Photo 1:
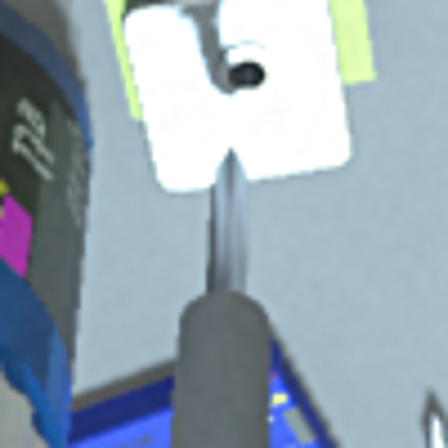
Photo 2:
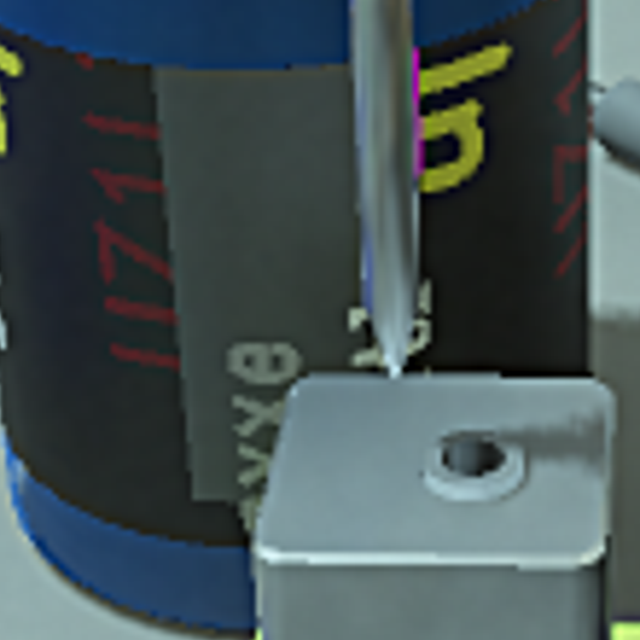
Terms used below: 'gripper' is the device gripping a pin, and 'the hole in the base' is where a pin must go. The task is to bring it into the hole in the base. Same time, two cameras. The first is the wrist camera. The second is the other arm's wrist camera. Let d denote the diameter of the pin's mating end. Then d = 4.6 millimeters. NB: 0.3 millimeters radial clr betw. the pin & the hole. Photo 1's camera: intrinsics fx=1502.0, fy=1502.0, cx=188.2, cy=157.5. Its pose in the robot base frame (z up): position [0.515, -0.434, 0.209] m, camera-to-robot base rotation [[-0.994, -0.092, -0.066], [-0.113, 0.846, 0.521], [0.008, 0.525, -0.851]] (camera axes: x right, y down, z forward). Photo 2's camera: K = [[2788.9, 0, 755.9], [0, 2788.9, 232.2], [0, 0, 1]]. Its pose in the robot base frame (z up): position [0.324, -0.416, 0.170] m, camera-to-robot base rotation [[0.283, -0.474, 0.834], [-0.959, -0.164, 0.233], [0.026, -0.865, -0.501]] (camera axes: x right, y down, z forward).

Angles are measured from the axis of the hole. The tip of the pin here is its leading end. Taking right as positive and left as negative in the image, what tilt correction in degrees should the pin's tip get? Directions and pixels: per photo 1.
-3°

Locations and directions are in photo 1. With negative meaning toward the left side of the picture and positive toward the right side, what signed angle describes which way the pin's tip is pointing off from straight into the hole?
+3°

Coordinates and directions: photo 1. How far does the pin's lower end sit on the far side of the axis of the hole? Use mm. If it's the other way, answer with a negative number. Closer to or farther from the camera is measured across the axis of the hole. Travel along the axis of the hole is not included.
+6.7

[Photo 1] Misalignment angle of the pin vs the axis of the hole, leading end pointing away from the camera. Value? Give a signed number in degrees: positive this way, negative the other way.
0

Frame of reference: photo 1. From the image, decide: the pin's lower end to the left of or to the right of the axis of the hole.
left

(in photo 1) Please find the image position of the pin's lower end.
(232, 144)

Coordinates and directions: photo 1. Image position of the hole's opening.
(248, 75)

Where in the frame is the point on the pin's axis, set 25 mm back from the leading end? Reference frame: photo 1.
(227, 262)

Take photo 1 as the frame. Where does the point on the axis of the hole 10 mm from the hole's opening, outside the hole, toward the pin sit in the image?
(251, 114)

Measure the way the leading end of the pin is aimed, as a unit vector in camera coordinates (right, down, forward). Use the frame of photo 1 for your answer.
[0.05, -0.53, 0.84]

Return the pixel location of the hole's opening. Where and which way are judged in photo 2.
(473, 458)

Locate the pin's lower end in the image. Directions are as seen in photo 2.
(395, 375)

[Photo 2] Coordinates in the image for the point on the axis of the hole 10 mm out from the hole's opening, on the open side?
(470, 353)

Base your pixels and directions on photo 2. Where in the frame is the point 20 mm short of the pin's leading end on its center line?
(386, 150)

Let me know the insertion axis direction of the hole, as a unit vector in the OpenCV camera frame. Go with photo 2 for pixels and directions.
[-0.03, 0.87, 0.50]

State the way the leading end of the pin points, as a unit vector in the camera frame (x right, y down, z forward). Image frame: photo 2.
[-0.03, 0.89, 0.45]

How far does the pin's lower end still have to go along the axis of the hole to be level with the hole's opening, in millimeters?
5.6 mm

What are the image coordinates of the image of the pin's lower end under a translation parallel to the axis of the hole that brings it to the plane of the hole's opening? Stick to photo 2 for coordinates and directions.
(397, 433)

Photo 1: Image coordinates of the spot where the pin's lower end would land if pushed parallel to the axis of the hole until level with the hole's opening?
(230, 122)
